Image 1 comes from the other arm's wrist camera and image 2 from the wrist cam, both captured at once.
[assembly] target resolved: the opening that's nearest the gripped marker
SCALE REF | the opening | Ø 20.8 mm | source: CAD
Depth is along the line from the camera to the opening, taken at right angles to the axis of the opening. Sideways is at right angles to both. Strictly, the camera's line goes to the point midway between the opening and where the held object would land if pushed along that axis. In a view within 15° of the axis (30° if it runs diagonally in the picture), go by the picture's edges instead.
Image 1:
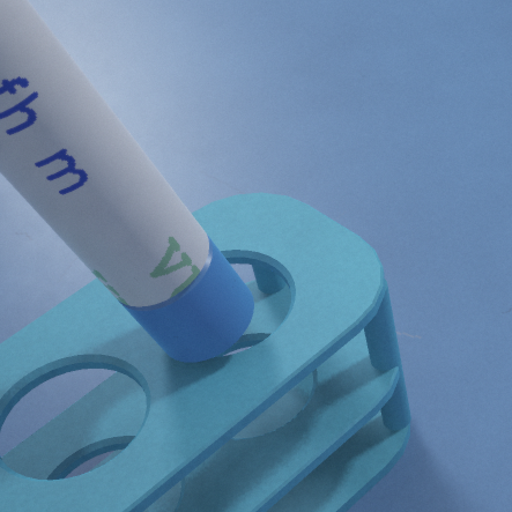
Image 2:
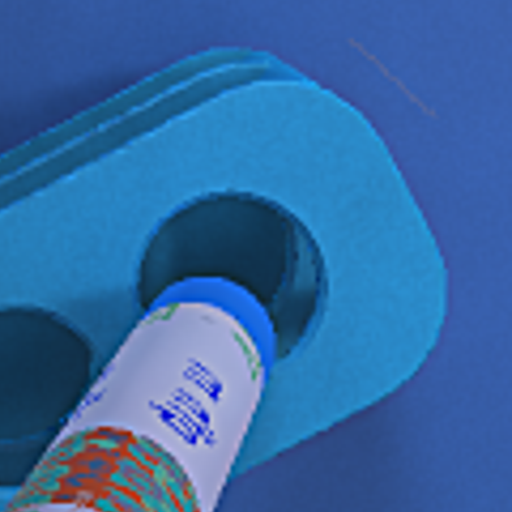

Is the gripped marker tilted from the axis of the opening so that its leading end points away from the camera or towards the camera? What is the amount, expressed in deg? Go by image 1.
0 degrees
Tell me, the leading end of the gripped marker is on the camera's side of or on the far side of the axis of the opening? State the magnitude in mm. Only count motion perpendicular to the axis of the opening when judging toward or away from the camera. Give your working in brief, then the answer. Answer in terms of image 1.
Image 1: leading end at [210, 323], opening at [221, 301]
Image 2: leading end at [209, 340], opening at [229, 288]
Let g be the gap along the axis, d the offset away from image 1's camera, and s the offset to the right in image 1
s ≈ -2.6 mm
In image 1 it looks -2.6 mm out along the axis: 0.71 g + 0.7 d + 0.01 s = -2.6
In image 2 it looks 3.5 mm out along the axis: 0.24 g - 0.81 d + 0.53 s = 3.5
Solving: g = 1.8 mm, d = -5.5 mm
Answer: 5.5 mm to the camera's side
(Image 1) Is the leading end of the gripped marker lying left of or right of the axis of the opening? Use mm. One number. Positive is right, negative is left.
-2.6
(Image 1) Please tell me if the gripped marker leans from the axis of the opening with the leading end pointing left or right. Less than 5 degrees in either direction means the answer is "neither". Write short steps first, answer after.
Leading end at [210, 323]
30 mm back along its center line: [99, 191]
If it were straight, that would be at [157, 168]
The difference has a component of 61.9 px left
At about 8.1 px/mm, that's 61.9 / 8.1 = 7.6 mm
Its back end leans asin(7.6 / 30) = 15° that way, so its leading end points right
Answer: Right
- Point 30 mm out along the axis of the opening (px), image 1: [172, 149]
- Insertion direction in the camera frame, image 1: [0.03, 0.69, 0.72]
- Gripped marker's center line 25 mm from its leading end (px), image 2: [178, 396]
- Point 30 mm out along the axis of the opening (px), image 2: [271, 350]
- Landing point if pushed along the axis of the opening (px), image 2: [207, 337]
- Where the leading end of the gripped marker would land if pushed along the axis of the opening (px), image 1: [212, 331]
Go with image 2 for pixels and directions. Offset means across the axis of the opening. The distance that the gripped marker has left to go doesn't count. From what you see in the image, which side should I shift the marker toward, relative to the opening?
The right
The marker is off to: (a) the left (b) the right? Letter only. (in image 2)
a
